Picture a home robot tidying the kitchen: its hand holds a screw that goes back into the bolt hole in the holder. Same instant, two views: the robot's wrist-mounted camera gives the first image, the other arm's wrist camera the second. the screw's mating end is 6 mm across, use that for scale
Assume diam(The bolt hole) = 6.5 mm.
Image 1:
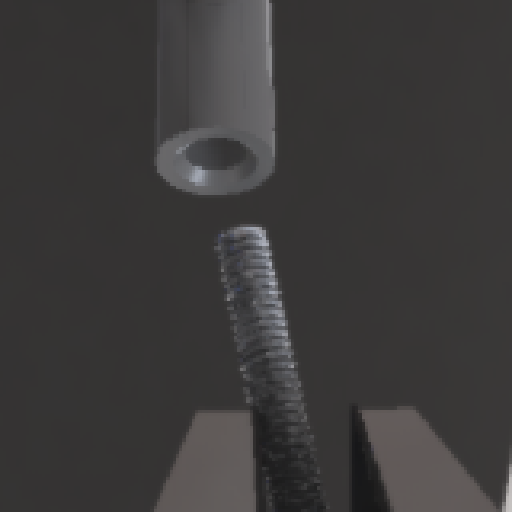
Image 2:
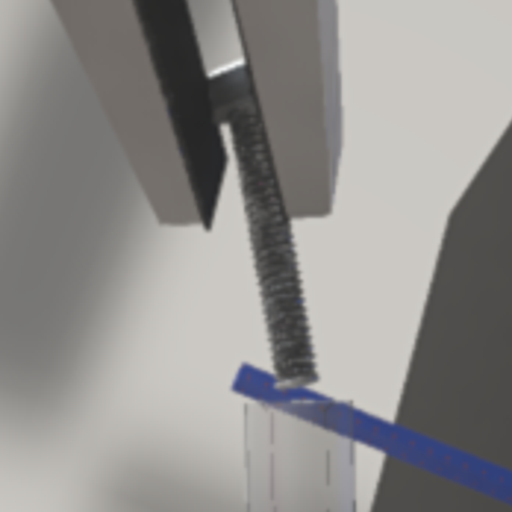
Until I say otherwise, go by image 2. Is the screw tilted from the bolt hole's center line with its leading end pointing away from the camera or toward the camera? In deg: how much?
toward, 7°
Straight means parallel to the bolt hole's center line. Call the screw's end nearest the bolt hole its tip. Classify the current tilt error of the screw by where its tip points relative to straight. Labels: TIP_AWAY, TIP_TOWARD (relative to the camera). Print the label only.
TIP_TOWARD
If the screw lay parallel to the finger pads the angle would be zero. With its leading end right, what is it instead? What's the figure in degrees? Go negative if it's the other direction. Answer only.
10
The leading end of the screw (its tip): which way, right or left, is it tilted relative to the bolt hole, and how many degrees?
Right, 9°
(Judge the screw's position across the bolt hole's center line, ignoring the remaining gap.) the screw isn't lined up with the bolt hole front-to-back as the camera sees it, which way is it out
back, away from the camera
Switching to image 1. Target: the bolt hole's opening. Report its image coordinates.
[215, 162]
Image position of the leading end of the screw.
[240, 237]
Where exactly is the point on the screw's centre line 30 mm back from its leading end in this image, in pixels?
[295, 495]
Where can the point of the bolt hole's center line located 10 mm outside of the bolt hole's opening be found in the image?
[216, 244]
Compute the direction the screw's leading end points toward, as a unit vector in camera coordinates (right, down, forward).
[-0.18, -0.88, 0.44]
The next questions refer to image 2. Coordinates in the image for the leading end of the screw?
[298, 384]
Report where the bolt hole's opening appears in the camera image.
[298, 401]
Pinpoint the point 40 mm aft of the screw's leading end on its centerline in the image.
[243, 82]
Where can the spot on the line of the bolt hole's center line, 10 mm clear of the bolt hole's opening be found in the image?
[295, 315]
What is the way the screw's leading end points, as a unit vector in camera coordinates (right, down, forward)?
[0.17, 0.98, -0.09]
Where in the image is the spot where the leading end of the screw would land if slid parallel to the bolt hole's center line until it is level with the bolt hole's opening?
[298, 399]
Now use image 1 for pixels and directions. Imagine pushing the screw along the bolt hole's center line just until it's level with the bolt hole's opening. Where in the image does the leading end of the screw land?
[239, 222]
